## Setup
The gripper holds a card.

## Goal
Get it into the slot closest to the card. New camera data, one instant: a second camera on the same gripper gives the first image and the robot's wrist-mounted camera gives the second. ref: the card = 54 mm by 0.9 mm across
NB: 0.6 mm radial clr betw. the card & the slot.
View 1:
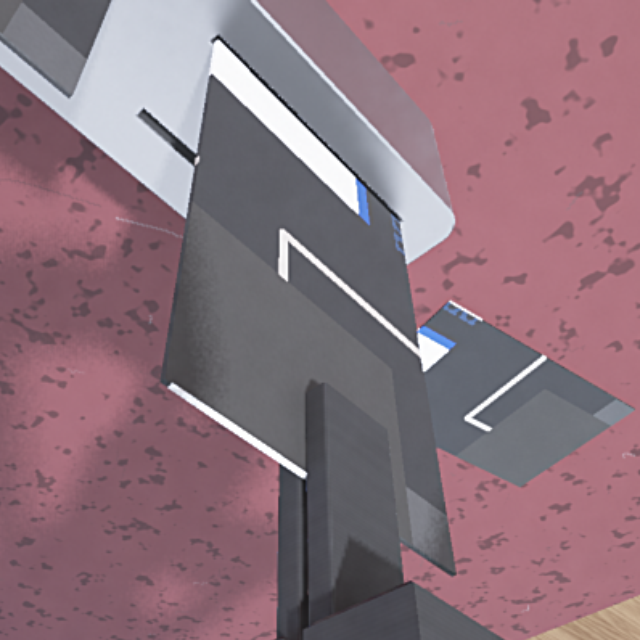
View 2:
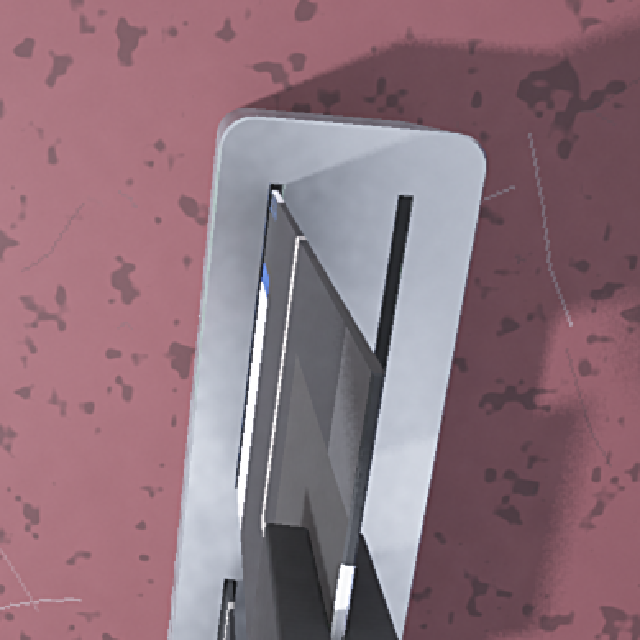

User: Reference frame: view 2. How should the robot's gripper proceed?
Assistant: It's lined up and straight, so slide it straight in.
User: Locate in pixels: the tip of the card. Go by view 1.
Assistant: (314, 140)
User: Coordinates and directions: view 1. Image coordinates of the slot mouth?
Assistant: (314, 139)
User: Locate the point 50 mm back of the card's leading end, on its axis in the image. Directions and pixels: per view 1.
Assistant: (321, 303)
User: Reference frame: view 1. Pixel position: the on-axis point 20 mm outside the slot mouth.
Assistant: (316, 194)
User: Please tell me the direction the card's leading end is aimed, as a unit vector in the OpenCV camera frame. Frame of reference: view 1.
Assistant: [0.01, -0.71, 0.70]
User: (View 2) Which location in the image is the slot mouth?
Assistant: (258, 343)
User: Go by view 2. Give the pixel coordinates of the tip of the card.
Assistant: (256, 347)
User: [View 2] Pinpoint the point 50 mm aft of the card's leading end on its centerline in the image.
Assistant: (280, 488)
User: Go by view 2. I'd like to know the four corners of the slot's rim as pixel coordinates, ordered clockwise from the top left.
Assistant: (270, 185), (283, 187), (247, 487), (235, 486)
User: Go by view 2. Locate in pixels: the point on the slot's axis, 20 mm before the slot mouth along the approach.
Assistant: (265, 385)
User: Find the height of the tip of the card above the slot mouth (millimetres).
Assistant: 1.2 mm
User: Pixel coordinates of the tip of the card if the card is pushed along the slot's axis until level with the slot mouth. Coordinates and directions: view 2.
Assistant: (256, 345)
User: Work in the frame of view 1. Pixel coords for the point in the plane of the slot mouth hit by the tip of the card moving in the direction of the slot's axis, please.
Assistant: (314, 137)
